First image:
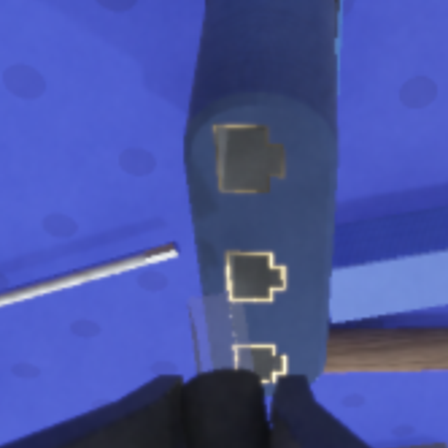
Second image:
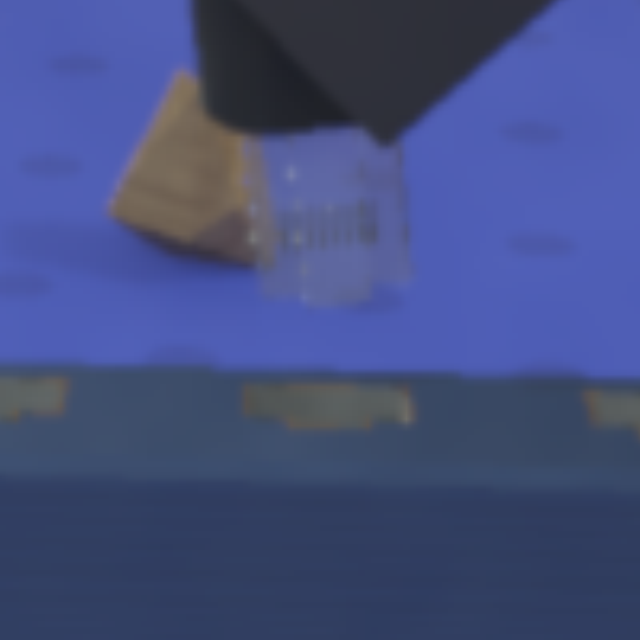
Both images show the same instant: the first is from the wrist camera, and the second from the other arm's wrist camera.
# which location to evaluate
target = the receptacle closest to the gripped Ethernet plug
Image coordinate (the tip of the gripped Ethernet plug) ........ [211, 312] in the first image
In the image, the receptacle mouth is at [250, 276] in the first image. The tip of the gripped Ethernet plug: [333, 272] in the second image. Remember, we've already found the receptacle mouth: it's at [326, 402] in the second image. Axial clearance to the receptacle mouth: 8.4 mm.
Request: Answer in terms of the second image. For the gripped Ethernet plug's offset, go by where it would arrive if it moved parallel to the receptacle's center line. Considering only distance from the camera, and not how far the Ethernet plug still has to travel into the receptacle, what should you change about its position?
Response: Move it closer to the camera

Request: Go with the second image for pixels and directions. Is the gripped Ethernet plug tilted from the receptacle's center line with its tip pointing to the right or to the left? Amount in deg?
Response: Right, 7.0°

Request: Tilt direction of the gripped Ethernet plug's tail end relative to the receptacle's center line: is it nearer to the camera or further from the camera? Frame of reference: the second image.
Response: Nearer

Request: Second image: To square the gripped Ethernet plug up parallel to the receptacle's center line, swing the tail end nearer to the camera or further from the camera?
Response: Further
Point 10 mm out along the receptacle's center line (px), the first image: [246, 321]
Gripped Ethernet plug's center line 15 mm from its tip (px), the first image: [222, 392]
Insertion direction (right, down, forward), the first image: [-0.01, -0.79, 0.61]
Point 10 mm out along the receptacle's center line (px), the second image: [332, 276]
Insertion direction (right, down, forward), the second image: [-0.02, 0.91, 0.41]
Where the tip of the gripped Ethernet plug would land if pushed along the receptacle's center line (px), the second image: [329, 376]
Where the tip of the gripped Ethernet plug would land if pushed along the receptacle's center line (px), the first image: [215, 274]
